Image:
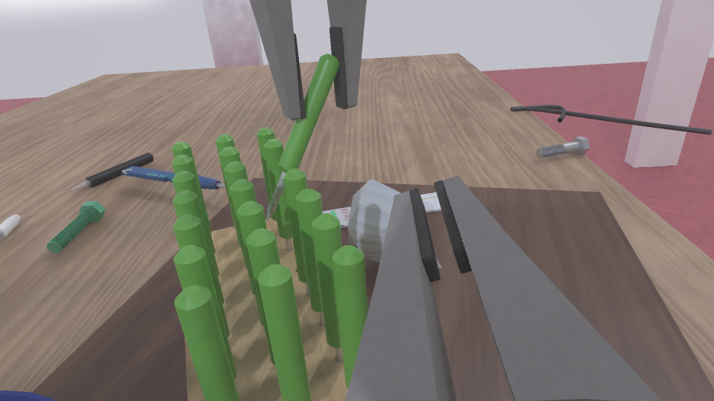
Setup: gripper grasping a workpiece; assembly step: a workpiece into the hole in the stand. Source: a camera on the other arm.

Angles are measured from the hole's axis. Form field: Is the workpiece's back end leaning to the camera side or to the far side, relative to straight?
The back end leans 4° to the far side.

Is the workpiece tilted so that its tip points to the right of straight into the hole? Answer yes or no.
no

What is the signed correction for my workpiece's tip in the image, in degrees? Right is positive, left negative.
28°

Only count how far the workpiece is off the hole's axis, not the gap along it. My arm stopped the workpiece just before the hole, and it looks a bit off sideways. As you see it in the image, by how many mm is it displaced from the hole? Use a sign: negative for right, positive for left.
+9.8 mm

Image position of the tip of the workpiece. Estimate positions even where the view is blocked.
(267, 220)

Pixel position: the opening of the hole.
(299, 269)

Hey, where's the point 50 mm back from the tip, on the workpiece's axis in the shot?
(313, 104)

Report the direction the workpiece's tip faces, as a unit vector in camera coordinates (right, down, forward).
[-0.40, 0.88, 0.27]

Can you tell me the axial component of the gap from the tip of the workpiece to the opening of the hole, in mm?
26.1 mm

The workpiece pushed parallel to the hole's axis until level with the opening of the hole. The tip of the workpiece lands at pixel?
(276, 272)
